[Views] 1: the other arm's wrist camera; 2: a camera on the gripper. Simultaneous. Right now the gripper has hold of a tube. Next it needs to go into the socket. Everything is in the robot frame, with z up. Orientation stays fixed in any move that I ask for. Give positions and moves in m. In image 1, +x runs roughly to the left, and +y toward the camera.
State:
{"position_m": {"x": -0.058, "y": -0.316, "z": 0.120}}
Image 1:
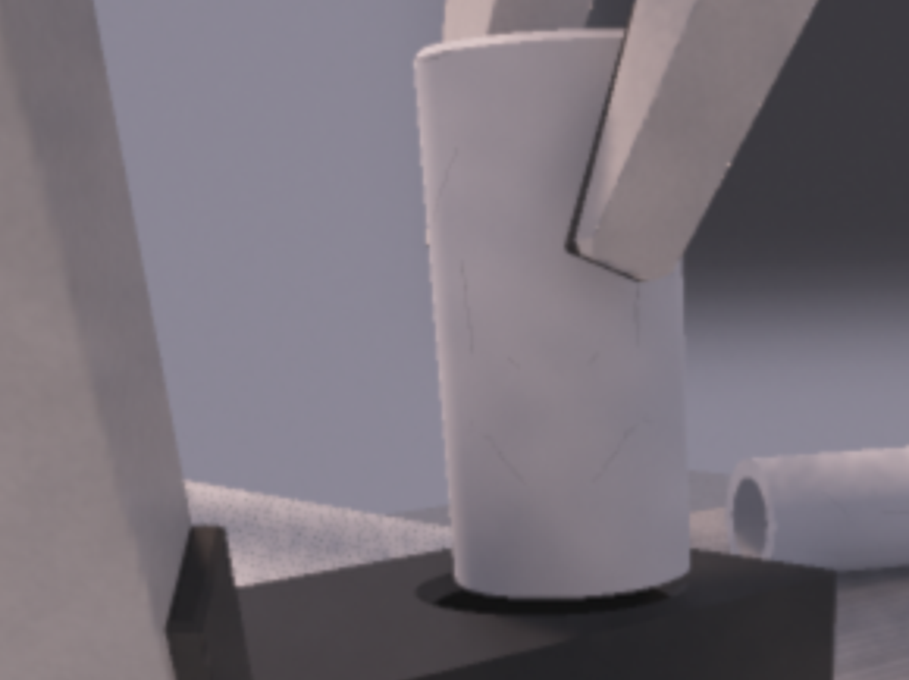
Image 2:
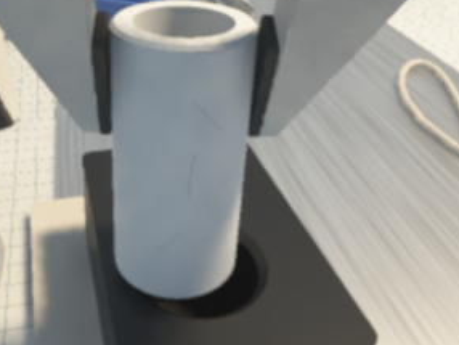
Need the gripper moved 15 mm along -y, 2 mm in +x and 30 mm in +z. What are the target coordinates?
{"x": -0.056, "y": -0.331, "z": 0.150}
